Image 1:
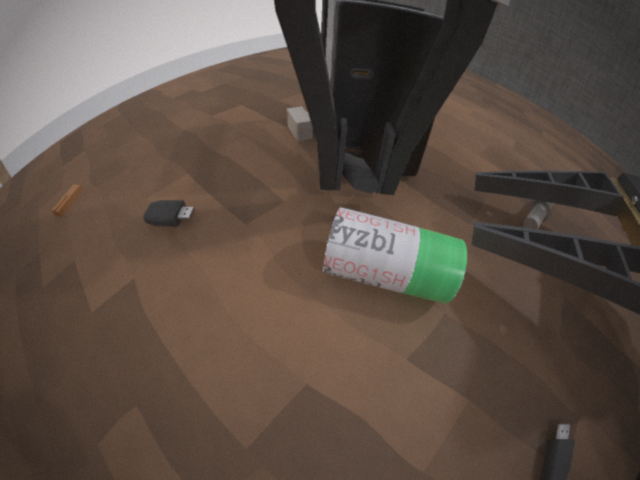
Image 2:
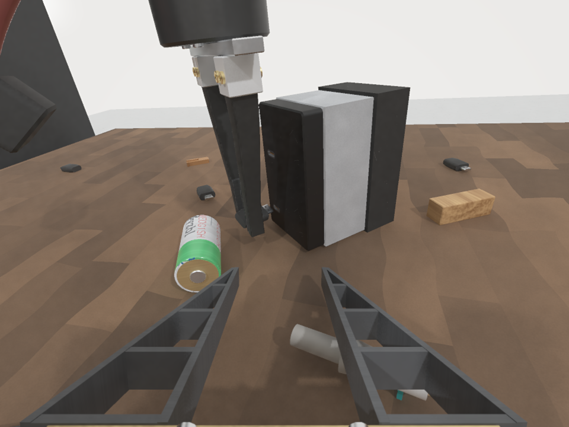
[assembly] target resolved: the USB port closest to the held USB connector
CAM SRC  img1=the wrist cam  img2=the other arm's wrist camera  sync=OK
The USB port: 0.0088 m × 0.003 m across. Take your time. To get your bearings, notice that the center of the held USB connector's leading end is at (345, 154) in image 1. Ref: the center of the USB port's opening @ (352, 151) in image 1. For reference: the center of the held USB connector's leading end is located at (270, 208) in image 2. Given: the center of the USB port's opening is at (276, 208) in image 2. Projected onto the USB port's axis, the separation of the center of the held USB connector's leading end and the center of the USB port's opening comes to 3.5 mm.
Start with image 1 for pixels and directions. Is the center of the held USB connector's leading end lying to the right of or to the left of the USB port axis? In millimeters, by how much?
left, 4 mm
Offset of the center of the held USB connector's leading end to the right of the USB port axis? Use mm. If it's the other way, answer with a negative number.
-4
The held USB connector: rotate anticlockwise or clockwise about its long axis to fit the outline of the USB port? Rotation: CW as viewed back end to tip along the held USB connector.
anticlockwise
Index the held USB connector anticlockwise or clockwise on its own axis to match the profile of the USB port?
anticlockwise
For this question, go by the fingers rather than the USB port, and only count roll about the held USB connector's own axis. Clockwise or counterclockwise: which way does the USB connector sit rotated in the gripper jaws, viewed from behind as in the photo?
Clockwise
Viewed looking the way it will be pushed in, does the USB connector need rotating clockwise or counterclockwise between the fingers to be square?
counterclockwise
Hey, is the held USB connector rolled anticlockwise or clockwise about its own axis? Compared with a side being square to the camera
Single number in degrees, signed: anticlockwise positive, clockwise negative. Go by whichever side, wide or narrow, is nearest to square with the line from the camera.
33
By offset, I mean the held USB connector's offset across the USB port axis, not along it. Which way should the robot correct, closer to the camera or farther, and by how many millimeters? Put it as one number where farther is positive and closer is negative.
+1 mm
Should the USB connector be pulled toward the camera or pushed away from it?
pushed
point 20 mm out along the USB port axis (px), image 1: (358, 174)
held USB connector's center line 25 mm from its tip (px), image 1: (363, 182)
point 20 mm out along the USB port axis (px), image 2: (252, 216)
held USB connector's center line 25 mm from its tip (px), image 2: (242, 219)
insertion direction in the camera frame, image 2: [0.86, -0.31, 0.41]
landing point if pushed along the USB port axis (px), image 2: (274, 206)
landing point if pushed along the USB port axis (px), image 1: (344, 151)
